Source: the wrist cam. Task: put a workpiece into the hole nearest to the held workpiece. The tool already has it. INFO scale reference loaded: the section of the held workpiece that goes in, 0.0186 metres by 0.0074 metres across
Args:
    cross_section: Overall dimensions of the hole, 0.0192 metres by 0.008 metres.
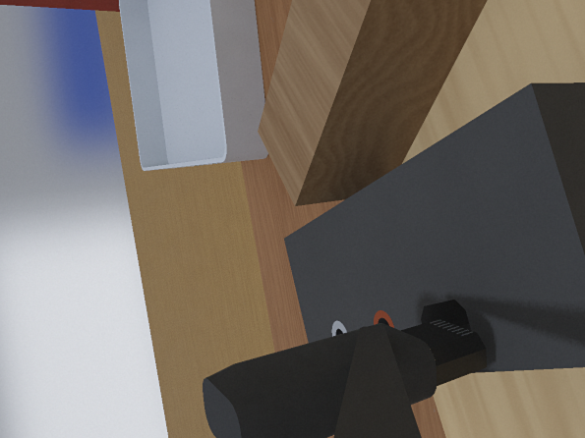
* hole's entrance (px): [442, 318]
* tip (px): [458, 340]
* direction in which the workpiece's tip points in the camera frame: [0.82, -0.13, 0.55]
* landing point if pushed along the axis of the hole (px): [469, 336]

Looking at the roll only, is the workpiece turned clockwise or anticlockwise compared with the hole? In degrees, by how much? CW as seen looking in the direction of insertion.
clockwise, 21°

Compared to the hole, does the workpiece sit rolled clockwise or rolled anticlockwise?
clockwise

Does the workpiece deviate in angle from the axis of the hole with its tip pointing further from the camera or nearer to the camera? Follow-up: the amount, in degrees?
further, 1°

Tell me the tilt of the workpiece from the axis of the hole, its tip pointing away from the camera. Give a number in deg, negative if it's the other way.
1

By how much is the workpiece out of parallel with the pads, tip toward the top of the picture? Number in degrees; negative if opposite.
-1

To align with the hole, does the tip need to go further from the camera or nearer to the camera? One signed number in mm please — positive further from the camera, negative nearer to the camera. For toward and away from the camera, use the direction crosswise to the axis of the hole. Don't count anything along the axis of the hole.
7.7

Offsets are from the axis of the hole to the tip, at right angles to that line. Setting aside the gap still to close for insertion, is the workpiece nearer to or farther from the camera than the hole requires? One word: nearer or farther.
nearer
